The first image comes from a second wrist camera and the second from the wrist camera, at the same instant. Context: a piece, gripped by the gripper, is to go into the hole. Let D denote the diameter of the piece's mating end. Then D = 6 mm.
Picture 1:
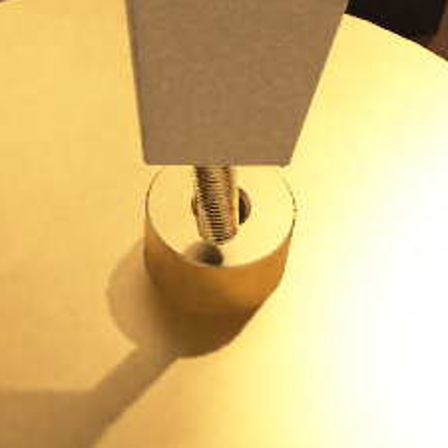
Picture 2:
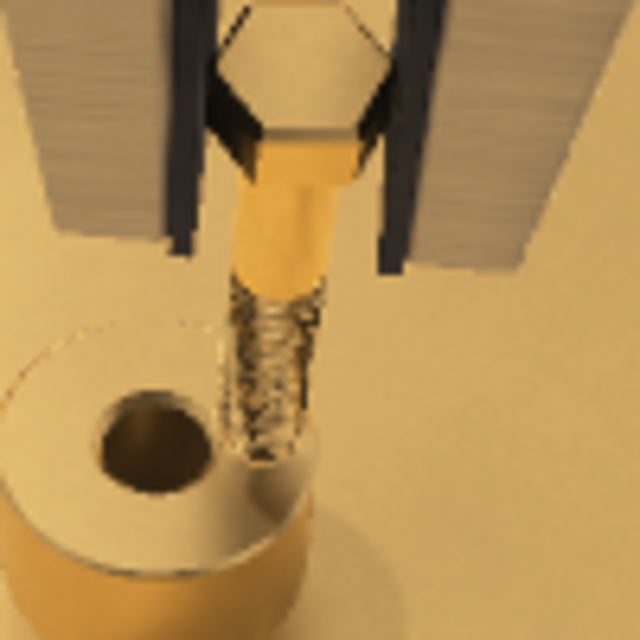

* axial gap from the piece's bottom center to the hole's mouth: 3.6 mm
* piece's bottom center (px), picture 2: [258, 430]
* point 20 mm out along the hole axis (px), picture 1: [232, 113]
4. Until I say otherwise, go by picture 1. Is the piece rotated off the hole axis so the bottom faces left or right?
right
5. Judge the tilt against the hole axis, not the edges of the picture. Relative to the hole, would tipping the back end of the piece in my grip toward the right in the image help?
Yes
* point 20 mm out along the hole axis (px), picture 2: [160, 246]
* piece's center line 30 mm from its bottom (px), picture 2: [292, 155]
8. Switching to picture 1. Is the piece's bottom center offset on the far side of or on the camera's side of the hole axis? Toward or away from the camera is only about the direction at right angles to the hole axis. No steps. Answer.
camera's side
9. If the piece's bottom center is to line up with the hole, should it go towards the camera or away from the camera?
away
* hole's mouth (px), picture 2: [156, 441]
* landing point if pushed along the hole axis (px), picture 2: [255, 462]
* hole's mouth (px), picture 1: [221, 205]
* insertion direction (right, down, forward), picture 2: [-0.06, 0.53, 0.84]
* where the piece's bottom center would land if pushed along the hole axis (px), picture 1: [216, 243]
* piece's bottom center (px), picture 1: [218, 228]
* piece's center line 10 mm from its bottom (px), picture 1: [215, 186]
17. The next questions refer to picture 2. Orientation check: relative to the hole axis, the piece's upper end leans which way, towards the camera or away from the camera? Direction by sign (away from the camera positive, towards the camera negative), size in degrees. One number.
-6.4
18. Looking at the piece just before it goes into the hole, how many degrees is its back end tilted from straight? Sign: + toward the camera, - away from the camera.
+6.4°
